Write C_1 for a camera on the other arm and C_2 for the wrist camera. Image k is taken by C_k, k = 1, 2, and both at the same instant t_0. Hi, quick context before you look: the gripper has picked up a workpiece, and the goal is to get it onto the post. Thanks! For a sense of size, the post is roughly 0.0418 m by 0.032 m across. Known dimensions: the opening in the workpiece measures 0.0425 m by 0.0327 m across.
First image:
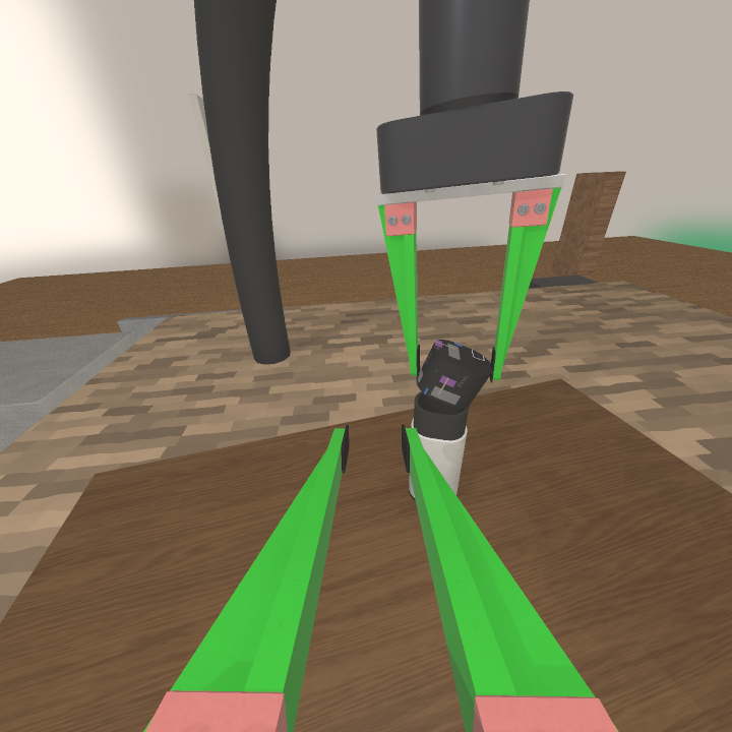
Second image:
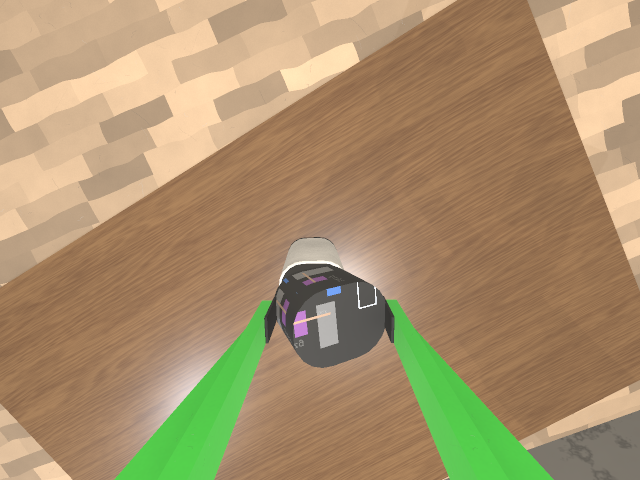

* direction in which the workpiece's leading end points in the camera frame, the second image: [-0.38, -0.14, 0.91]
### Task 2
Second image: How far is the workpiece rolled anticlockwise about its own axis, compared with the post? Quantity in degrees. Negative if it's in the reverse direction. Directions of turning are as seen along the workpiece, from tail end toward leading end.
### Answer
4
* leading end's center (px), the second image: (315, 299)
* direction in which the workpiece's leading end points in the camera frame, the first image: [-0.30, 0.78, 0.55]
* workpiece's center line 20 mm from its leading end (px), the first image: (454, 370)
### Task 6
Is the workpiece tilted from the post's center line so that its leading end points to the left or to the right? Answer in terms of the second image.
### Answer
left
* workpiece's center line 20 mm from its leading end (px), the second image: (330, 313)
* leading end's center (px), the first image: (443, 389)
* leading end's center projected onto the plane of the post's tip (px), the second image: (314, 293)
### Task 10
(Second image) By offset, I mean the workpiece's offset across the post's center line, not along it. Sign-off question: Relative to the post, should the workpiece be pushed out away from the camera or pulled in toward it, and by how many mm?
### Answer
Out away from the camera, 4.9 mm
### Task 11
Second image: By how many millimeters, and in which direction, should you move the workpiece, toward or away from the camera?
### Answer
4.9 mm away from the camera
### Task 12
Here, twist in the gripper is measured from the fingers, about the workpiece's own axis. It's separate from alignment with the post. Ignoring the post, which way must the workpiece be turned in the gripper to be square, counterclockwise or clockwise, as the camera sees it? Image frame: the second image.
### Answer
It must be turned clockwise in the gripper.
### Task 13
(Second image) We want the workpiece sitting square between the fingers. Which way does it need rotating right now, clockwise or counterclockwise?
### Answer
It needs rotating clockwise, by 5°.
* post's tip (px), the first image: (441, 402)
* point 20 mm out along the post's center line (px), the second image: (314, 317)
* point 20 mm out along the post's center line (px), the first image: (443, 381)
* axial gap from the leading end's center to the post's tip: 0.86 cm
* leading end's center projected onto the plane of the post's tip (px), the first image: (442, 398)
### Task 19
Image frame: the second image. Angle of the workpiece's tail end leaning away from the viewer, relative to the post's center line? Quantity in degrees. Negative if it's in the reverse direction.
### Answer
-1
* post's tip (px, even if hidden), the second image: (314, 301)
